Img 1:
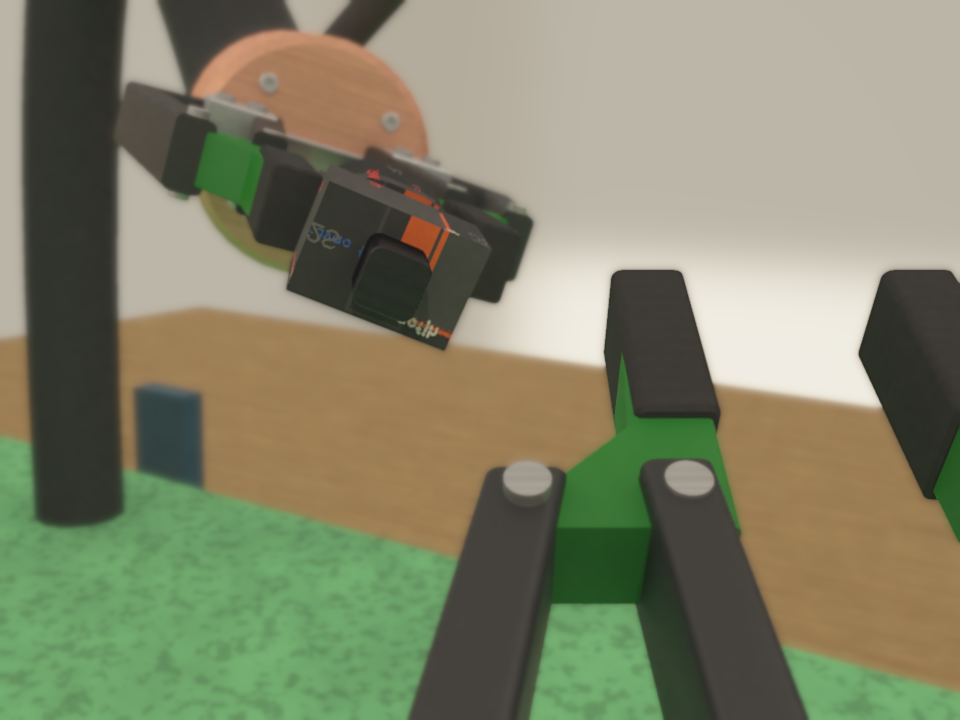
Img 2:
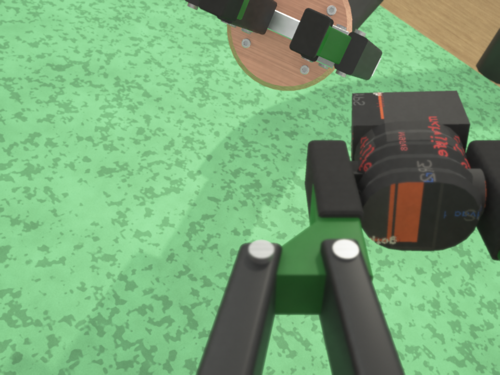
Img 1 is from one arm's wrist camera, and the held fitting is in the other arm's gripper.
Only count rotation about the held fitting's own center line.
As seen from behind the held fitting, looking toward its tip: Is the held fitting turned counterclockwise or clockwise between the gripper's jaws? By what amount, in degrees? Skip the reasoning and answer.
6 deg counterclockwise
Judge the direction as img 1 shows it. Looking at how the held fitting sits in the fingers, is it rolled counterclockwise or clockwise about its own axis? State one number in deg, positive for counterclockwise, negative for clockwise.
-6
